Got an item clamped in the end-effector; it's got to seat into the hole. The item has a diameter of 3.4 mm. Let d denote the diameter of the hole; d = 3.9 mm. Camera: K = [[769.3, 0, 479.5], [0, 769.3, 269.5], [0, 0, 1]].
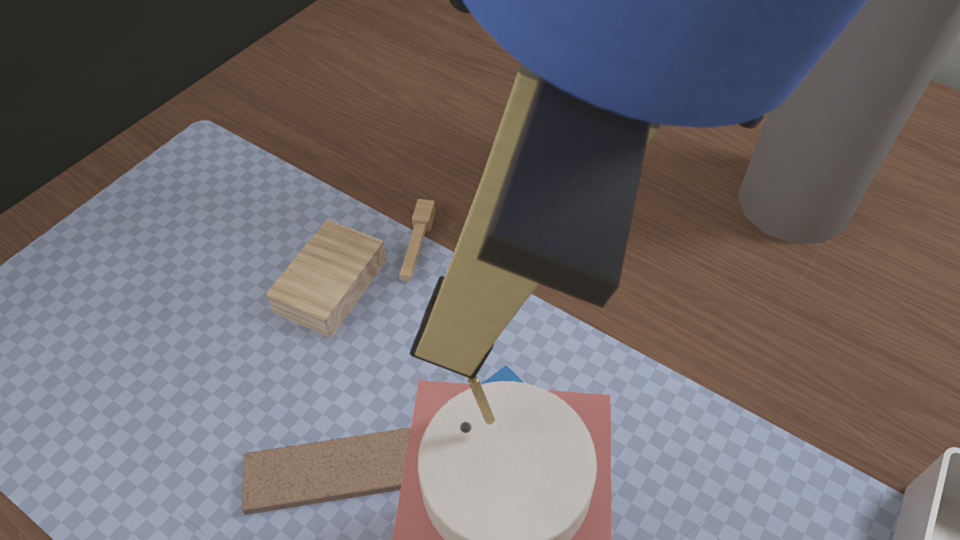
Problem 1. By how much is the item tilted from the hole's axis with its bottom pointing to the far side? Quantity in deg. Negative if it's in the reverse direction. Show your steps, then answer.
Bottom at [490, 420]
20 mm back along its center line: [475, 385]
If it were straight, that would be at [489, 390]
The difference has a component of 6.4 px to the far side
At about 2.88 px/mm, that's 6.4 / 2.88 = 2.2 mm
Its back end leans asin(2.2 / 20) = 6° that way, so its bottom points to the near side
Answer: -6

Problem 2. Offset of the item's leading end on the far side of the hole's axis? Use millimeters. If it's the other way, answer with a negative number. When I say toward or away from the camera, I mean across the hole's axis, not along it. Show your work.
Bottom at [490, 420], hole at [465, 427]
Gap along the axis ≈ 7.1 mm
Pushed straight in, it lands at [490, 430]
Its miss has a component of 4.3 px to the near side
Scale that way ≈ 2.74 px/mm
Offset = 4.3 / 2.74 = 1.6 mm
Answer: -1.6

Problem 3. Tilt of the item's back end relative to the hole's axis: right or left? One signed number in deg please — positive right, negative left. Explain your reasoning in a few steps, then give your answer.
Bottom at [490, 420]
20 mm back along its center line: [475, 385]
If it were straight, that would be at [489, 390]
The difference has a component of 14.0 px left
At about 3.26 px/mm, that's 14.0 / 3.26 = 4.3 mm
Its back end leans asin(4.3 / 20) = 12° that way, so its bottom points right
Answer: -12
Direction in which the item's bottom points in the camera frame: [0.24, 0.67, 0.70]
